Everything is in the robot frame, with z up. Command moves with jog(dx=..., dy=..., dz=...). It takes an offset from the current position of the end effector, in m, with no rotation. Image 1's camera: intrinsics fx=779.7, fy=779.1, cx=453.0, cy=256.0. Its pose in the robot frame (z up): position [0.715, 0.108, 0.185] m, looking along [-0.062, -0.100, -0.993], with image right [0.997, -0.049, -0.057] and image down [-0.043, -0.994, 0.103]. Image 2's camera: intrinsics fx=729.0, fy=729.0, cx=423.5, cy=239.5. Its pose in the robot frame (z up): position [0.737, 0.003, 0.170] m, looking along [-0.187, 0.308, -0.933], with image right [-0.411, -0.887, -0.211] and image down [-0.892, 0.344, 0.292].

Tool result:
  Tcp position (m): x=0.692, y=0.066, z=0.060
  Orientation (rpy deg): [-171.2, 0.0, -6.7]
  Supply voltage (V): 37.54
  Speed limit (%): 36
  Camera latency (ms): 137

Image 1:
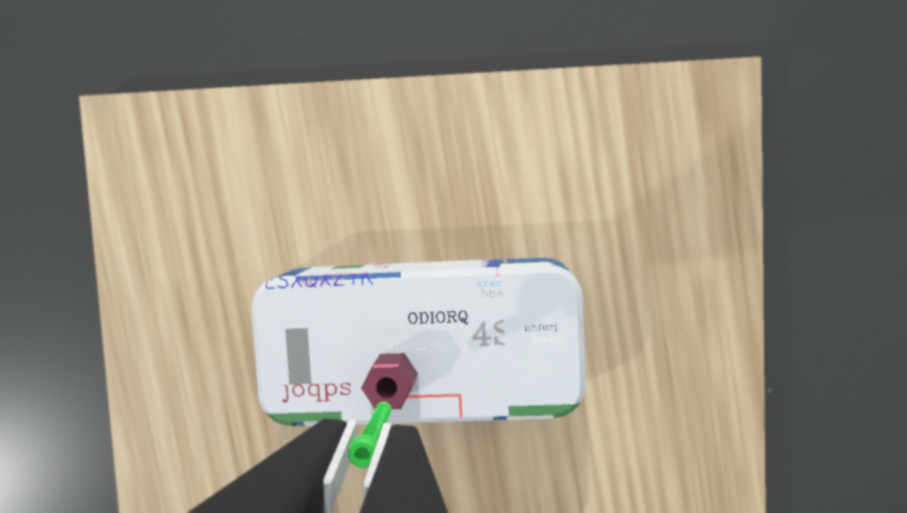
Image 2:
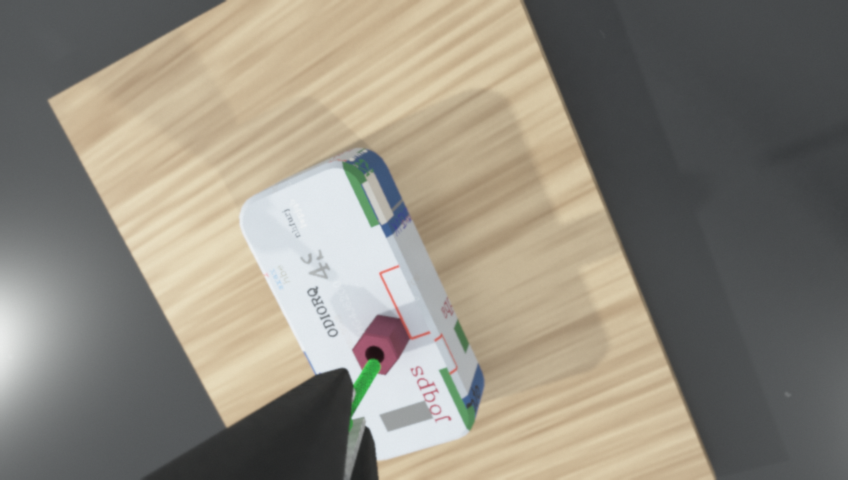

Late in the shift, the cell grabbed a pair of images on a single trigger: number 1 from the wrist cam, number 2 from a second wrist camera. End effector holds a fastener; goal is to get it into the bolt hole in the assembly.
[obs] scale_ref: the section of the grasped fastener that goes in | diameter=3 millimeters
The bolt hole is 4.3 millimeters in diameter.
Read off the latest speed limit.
36%
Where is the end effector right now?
x=0.692, y=0.066, z=0.060
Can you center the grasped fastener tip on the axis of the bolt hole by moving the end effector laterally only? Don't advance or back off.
jog(dx=0.000, dy=0.002, dz=0.000)
